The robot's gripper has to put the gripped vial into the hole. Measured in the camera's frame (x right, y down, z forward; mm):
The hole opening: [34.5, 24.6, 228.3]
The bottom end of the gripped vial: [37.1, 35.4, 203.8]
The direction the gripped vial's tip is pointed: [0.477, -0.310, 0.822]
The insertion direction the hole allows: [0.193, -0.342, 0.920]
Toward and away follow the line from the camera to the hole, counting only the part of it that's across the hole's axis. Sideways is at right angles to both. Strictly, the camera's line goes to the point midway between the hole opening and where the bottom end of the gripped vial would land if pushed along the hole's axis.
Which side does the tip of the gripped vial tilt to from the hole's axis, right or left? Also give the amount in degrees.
Right, 17°

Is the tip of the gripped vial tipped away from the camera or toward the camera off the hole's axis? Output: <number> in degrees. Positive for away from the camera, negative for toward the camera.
-1

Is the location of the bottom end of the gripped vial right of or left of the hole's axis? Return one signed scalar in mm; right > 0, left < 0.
7.8

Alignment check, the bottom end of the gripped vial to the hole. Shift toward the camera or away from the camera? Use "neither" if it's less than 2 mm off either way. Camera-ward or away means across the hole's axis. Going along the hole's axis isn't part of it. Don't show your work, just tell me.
neither
